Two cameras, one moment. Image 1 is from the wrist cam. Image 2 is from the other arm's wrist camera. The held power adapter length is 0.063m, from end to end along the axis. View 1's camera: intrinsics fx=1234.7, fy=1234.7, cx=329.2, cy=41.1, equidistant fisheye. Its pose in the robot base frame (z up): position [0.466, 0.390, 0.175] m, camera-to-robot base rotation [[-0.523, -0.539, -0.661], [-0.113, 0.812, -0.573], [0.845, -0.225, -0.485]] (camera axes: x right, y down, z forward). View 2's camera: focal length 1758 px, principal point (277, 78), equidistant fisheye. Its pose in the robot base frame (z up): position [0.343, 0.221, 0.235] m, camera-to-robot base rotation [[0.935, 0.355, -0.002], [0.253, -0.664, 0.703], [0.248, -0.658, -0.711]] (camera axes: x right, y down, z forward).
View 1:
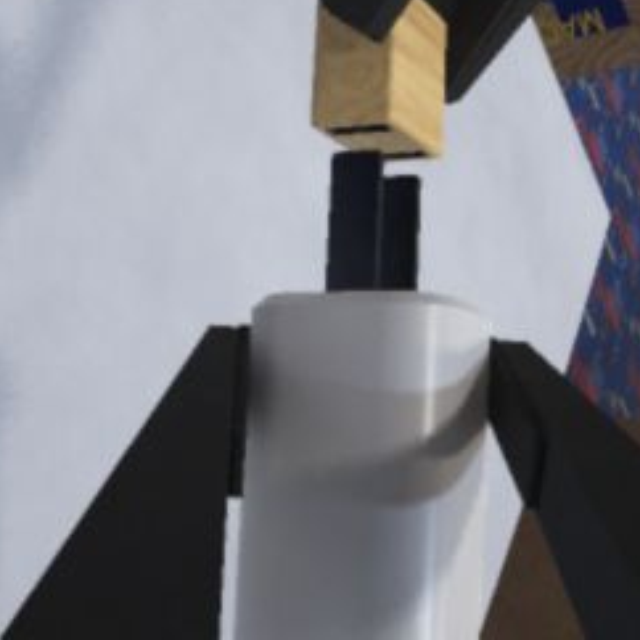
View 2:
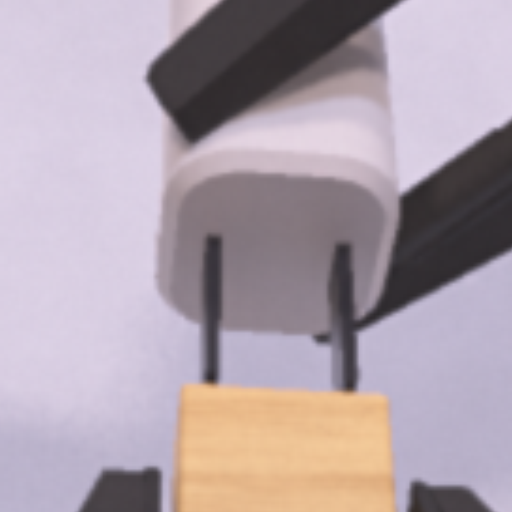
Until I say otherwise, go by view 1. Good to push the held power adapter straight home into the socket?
Yes. It's lined up and straight, so slide it straight in.
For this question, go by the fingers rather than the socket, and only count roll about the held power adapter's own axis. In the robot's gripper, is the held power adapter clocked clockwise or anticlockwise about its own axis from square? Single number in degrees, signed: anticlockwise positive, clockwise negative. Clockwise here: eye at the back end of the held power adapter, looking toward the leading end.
29
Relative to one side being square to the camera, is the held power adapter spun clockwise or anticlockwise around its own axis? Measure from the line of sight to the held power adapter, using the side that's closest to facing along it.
Anticlockwise
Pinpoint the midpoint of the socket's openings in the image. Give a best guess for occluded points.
(378, 143)
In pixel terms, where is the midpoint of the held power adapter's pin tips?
(378, 163)
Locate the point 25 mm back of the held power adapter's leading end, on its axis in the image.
(369, 364)
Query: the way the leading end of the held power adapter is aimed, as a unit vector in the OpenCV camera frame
[0.05, -0.94, 0.34]
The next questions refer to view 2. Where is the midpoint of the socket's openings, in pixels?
(279, 422)
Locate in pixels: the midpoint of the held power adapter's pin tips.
(278, 399)
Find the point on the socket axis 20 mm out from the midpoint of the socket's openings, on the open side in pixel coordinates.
(275, 259)
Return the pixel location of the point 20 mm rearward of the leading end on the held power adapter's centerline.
(275, 240)
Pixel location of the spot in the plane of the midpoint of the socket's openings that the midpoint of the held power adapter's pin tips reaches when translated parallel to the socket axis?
(278, 422)
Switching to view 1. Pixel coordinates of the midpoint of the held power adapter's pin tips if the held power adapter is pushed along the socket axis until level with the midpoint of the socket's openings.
(378, 143)
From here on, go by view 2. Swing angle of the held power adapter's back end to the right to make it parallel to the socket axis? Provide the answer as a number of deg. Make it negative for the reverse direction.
0
